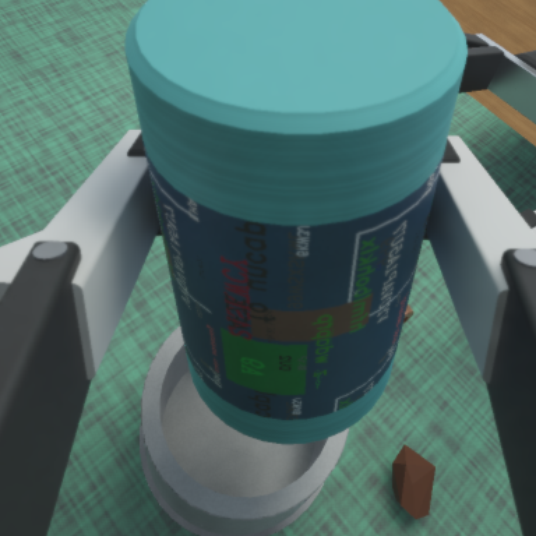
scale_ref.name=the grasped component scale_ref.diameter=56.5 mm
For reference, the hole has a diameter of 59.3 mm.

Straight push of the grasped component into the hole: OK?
Not yet. Tilt the grasped component's upper end 11 degrees right and 7 degrees to the near side, pivoting on its bottom. Move the grasped component 6.6 mm left and 2.3 mm to the near side. Then guide it straight in.
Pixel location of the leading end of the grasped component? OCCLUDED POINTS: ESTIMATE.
(291, 342)
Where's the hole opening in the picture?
(249, 397)
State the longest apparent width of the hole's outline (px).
183
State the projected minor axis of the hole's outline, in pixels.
173
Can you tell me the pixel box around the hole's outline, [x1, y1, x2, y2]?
[159, 314, 333, 496]
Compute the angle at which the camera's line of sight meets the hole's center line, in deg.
17
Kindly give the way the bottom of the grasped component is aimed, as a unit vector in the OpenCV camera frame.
[-0.03, 0.76, 0.65]
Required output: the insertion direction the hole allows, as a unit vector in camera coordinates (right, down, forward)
[-0.18, 0.63, 0.75]
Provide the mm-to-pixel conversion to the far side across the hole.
3.1
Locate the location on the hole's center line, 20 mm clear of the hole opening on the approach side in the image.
(255, 377)
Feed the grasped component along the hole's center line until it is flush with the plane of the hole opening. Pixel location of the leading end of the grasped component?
(269, 397)
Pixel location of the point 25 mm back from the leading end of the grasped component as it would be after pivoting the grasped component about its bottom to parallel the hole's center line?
(306, 303)
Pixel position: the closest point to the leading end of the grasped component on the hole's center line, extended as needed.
(266, 341)
